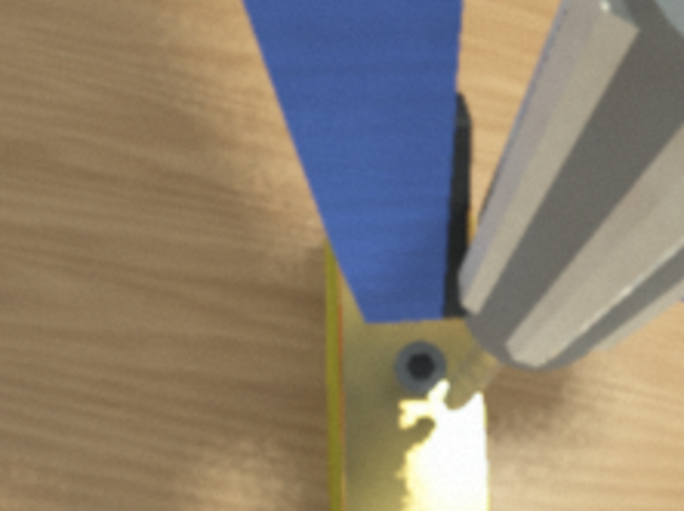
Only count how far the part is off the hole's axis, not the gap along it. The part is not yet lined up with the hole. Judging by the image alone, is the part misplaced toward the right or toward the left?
Toward the right

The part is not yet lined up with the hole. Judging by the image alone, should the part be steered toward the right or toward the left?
Toward the left

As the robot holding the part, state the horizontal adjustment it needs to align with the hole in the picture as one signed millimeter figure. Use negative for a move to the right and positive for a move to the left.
+4.9 mm

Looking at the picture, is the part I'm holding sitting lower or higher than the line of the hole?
lower

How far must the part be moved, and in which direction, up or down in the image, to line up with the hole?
7.3 mm up

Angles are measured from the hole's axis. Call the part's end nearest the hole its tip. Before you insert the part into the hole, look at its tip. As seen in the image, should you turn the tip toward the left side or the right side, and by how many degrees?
The left side, 3 degrees

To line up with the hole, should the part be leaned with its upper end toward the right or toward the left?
Its upper end should be leaned toward the right.
